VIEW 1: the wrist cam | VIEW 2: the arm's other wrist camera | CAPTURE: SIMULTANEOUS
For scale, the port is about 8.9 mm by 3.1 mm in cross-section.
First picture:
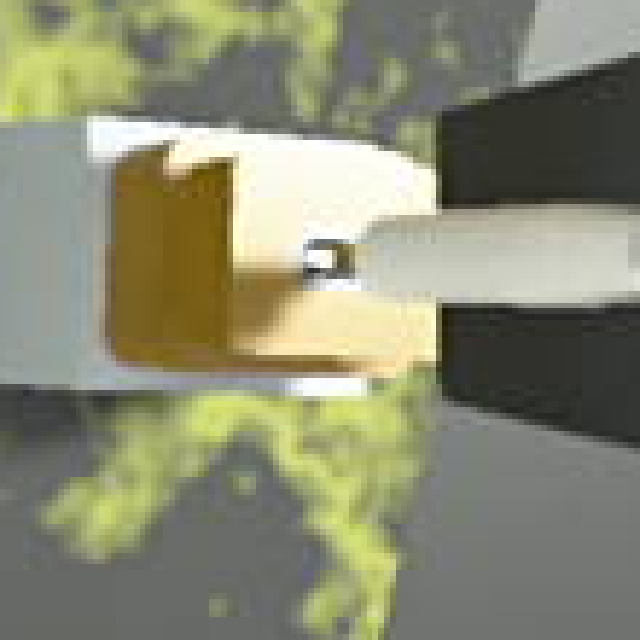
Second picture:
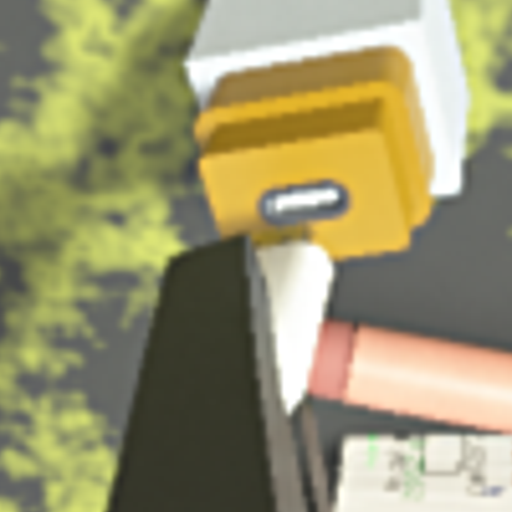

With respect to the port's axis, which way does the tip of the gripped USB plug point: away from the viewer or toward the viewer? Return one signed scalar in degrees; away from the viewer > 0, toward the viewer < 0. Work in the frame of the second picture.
-1
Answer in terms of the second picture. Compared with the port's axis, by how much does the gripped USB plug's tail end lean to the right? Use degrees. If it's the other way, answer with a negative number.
-1
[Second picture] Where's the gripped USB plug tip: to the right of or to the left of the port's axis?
Left
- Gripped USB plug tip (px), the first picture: (374, 258)
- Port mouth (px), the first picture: (348, 259)
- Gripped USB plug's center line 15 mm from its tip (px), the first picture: (497, 255)
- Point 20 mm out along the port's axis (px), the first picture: (508, 256)
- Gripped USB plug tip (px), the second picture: (278, 236)
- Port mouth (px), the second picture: (304, 203)
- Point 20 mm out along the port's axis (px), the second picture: (278, 301)
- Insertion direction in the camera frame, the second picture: [0.16, -0.50, 0.85]
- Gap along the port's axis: 6.6 mm
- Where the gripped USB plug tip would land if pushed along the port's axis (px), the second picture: (287, 206)
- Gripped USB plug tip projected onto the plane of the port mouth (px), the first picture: (327, 259)
